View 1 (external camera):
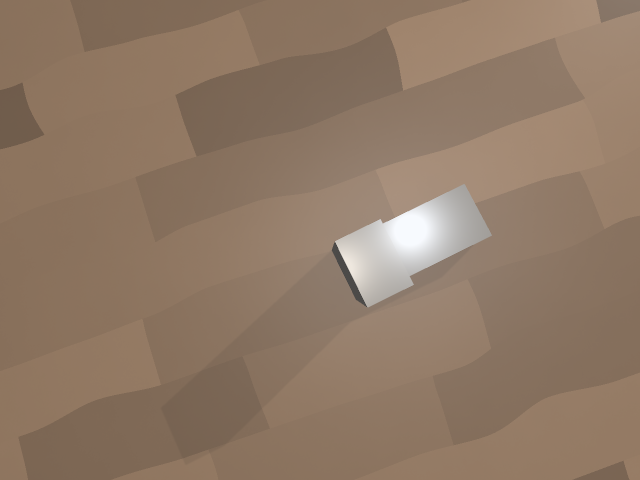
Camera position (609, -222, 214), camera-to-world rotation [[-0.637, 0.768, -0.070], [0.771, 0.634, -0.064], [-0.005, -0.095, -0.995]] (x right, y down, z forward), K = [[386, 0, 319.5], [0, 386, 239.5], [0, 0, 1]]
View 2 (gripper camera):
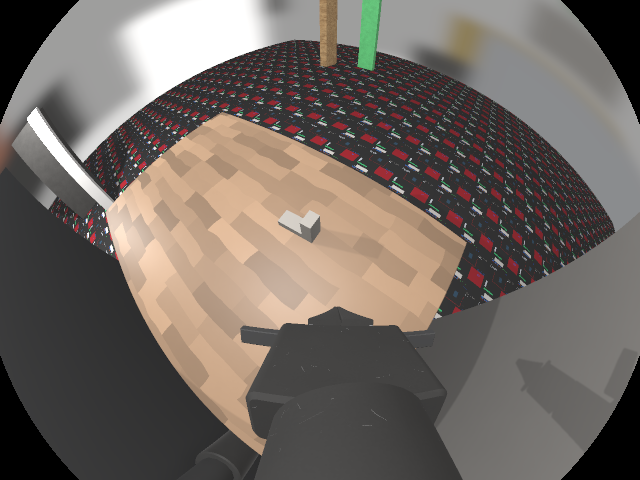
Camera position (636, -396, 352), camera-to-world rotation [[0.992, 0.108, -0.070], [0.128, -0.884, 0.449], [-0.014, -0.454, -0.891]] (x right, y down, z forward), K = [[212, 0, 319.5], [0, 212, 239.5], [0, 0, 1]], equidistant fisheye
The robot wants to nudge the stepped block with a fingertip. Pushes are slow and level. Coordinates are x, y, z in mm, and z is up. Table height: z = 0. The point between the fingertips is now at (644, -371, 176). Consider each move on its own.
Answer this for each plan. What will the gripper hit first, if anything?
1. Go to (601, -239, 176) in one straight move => Nothing
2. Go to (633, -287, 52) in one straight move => Nothing
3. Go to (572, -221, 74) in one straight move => Nothing
